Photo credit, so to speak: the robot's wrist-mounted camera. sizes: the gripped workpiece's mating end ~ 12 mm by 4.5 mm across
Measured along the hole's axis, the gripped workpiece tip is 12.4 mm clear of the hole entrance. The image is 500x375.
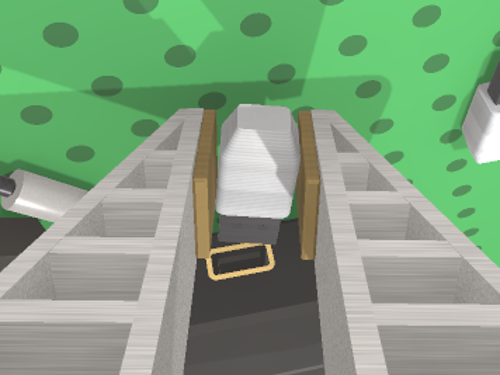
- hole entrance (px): (240, 259)
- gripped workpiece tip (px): (247, 234)
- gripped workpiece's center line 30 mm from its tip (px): (261, 133)
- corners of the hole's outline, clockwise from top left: (210, 254), (265, 244), (270, 265), (213, 275)
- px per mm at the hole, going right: 4.4
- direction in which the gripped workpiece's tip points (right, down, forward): [-0.10, 0.76, 0.64]
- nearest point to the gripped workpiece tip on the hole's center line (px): (239, 233)

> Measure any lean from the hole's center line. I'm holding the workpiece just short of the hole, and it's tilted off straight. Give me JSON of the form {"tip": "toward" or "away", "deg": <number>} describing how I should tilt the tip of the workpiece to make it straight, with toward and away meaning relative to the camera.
{"tip": "away", "deg": 8}

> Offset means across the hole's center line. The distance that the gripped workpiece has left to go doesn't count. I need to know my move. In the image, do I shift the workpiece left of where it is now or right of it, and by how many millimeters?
Left of it, 2 mm

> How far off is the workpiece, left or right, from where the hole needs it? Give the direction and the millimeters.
2 mm right

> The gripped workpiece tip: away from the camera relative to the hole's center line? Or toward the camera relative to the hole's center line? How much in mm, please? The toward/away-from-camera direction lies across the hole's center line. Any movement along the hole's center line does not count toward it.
0 mm

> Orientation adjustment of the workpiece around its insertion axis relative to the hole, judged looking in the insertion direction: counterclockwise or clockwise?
counterclockwise

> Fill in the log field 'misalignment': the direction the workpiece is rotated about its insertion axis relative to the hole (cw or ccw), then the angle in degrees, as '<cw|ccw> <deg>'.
cw 12

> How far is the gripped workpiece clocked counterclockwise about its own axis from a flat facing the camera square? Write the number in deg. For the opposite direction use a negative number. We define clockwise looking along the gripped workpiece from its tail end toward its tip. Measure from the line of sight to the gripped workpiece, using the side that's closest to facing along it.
6
